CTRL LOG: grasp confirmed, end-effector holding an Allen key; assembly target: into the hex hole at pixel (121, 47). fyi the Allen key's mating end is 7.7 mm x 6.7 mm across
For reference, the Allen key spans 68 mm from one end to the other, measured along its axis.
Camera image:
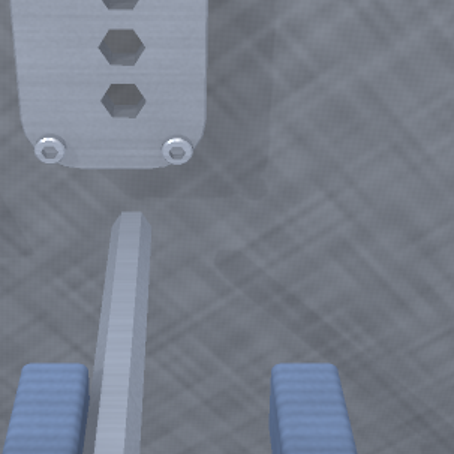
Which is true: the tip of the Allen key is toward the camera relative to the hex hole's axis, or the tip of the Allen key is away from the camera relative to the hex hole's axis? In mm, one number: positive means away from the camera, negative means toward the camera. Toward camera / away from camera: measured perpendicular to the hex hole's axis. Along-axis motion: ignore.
36.4

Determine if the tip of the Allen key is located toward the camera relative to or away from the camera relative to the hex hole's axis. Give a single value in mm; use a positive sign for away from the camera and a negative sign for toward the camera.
36.4

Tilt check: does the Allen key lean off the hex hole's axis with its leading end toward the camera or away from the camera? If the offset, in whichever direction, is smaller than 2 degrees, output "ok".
Away

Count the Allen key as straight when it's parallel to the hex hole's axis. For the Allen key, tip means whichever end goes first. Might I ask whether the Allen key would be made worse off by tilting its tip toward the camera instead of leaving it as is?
No

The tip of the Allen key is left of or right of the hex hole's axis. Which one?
Right

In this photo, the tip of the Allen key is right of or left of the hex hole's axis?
Right
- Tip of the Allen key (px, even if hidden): (131, 225)
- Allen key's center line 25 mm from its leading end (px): (123, 317)
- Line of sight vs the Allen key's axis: 35.3 degrees
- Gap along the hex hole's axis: 4.4 mm
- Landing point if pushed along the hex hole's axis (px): (133, 210)
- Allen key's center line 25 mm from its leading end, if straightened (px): (122, 329)
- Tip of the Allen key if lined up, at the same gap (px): (119, 59)
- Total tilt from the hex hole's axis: 5.8 degrees
